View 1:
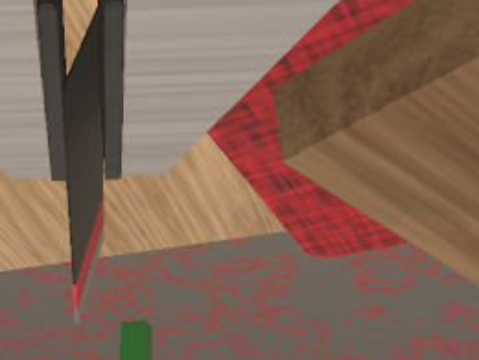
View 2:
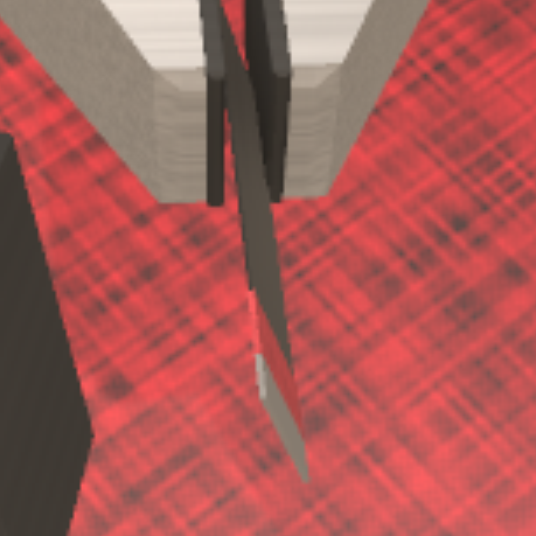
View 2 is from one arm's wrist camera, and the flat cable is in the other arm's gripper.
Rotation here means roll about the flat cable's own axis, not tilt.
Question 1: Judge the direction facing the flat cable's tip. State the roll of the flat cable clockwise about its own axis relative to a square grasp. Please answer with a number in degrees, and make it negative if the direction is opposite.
-16
